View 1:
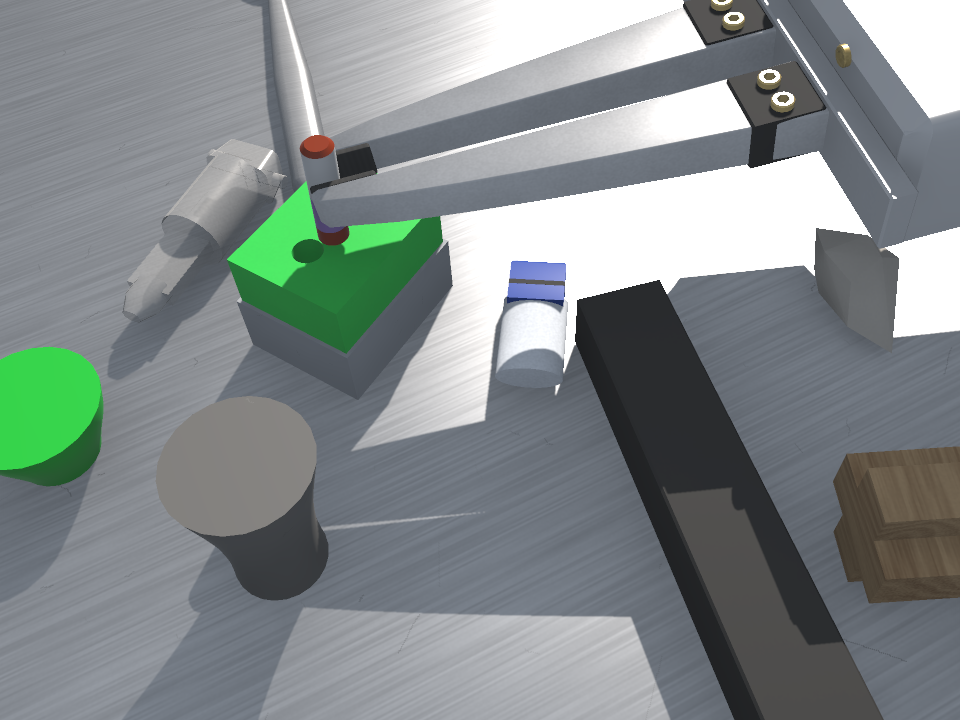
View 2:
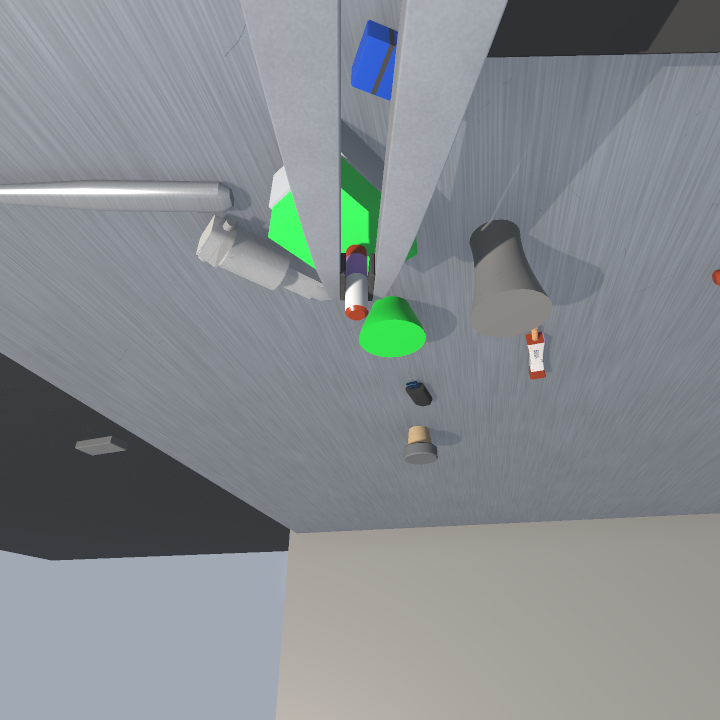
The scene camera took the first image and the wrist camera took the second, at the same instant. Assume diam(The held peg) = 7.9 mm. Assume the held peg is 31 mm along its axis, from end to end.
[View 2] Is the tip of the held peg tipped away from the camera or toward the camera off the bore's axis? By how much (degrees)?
Away, 1.8 degrees
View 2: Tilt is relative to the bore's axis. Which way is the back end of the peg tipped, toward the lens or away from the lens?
Toward the lens
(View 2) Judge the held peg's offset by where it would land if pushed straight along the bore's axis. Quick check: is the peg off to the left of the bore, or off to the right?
It's off to the left.
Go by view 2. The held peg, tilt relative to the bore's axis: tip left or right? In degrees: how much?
Left, 0.4 degrees
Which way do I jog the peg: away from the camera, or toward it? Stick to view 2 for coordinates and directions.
away
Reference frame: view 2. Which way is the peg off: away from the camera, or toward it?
toward
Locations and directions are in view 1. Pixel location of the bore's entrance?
(307, 251)
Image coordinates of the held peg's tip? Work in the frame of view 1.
(334, 237)
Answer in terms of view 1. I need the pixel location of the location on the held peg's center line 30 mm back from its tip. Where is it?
(317, 146)
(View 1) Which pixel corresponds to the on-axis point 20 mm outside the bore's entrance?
(292, 194)
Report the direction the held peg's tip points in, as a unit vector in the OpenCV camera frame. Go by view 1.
[0.01, 0.59, 0.81]
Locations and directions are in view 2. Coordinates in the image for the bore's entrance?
(359, 260)
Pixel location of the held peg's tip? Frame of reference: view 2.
(356, 250)
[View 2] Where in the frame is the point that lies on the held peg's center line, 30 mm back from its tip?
(356, 312)
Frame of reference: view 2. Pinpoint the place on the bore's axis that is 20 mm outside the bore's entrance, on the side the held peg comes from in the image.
(359, 300)
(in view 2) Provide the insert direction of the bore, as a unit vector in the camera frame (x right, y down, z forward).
[0.00, -0.85, 0.53]
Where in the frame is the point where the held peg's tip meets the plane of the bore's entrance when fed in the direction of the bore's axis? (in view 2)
(356, 246)
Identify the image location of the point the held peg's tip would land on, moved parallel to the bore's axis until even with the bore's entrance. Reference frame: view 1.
(335, 242)
